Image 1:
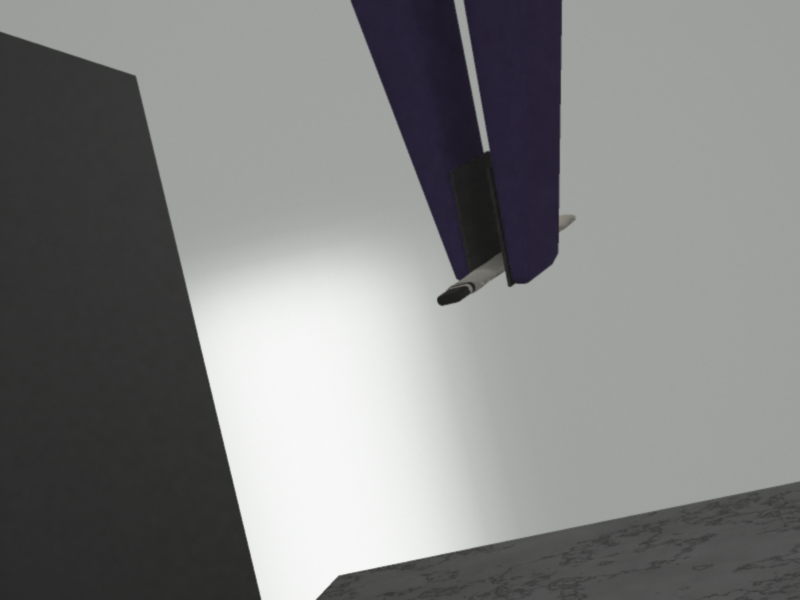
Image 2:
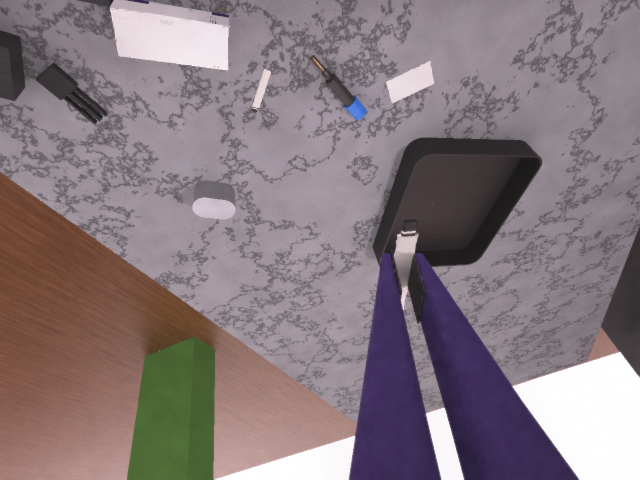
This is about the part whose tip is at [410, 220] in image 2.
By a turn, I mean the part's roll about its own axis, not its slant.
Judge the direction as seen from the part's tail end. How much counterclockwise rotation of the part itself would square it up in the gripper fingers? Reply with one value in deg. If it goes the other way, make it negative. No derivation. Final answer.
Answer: 11
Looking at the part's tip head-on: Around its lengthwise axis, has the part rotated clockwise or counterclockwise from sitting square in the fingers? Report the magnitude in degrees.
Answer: 11 degrees counterclockwise
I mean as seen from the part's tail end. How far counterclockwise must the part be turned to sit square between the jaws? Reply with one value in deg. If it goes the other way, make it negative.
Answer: 11
